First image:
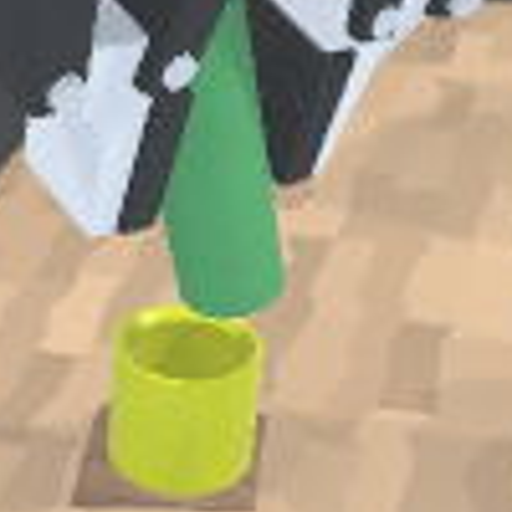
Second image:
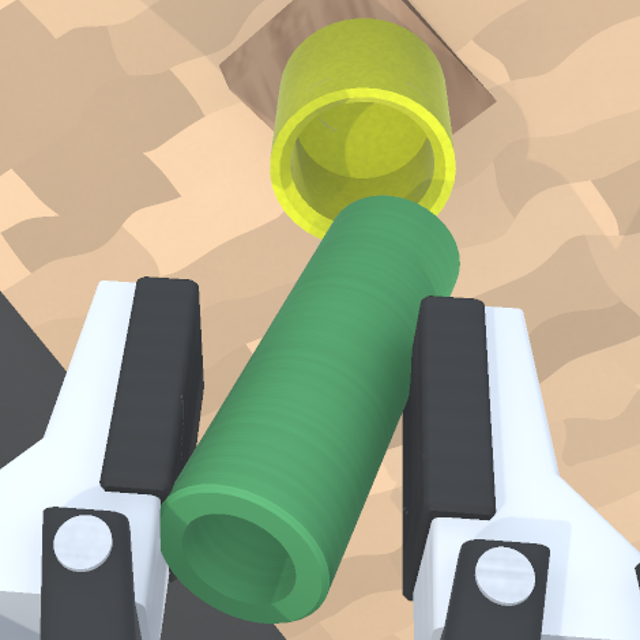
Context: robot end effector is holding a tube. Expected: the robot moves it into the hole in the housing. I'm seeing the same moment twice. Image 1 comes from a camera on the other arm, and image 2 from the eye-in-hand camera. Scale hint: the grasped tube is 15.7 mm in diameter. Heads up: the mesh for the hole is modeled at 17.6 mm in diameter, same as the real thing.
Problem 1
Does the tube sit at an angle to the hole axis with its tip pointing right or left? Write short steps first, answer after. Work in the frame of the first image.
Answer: Tip at [231, 282]
30 mm back along its center line: [200, 112]
If it were straight, that would be at [250, 89]
The difference has a component of 47.7 px left
At about 7.5 px/mm, that's 47.7 / 7.5 = 6.4 mm
Its tail end leans asin(6.4 / 30) = 12° that way, so its tip points right
Final answer: right
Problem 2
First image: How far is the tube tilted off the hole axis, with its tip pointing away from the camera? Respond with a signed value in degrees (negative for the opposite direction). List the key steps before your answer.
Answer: If it were straight, the tube would be seen about 60° from end-on
It's seen about 49° from end-on
Its tail end leans 60 - 49 = 11° closer to the camera, so its tip points farther from the camera
Final answer: 11
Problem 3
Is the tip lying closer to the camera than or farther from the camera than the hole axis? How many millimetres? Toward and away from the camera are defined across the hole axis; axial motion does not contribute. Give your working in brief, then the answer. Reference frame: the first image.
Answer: The first image: tip at [231, 282], hole at [188, 343]
The second image: tip at [392, 254], hole at [362, 171]
Let g be the gap along the axis, d the offset away from the first image's camera, and s the offset to the right in the first image
s ≈ 5.6 mm
In the first image it looks 9.4 mm out along the axis: 0.84 g + 0.54 d - 0.01 s = 9.4
In the second image it looks 9.6 mm out along the axis: 0.51 g - 0.61 d + 0.61 s = 9.6
Solving: g = 11.6 mm, d = -0.5 mm
Final answer: 0.5 mm closer
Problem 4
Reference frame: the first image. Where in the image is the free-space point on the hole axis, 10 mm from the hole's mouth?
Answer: [193, 285]
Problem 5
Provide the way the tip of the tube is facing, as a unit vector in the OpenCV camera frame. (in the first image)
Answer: [0.13, 0.67, 0.73]
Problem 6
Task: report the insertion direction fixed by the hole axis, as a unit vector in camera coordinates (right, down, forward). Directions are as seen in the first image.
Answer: [-0.09, 0.80, 0.60]
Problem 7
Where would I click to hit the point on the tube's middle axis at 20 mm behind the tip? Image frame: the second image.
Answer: [340, 358]
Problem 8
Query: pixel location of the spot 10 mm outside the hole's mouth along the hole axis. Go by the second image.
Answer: [362, 215]
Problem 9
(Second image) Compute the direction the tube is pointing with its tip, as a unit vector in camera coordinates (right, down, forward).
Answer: [0.36, -0.50, 0.79]
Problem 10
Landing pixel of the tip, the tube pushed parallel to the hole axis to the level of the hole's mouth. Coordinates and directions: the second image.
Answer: [390, 201]
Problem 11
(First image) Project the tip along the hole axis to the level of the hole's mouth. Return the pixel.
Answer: [225, 348]
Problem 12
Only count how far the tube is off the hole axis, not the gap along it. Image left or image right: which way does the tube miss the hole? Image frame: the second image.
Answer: Image right
